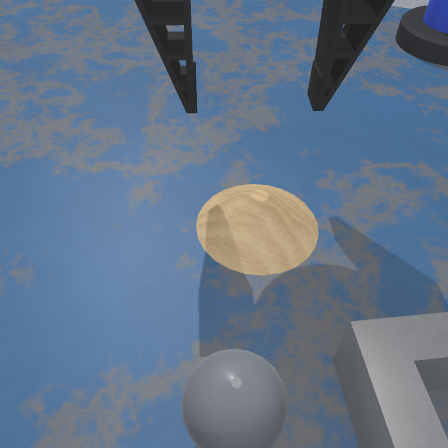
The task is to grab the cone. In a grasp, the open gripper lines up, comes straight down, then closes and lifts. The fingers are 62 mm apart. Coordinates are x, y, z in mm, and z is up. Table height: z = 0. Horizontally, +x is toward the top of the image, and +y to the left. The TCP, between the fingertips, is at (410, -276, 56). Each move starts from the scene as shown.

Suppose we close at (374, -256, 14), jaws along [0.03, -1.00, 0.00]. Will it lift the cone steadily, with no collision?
No.

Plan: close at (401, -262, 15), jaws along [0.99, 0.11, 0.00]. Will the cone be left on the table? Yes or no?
Yes

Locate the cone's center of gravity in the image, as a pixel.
(258, 217)
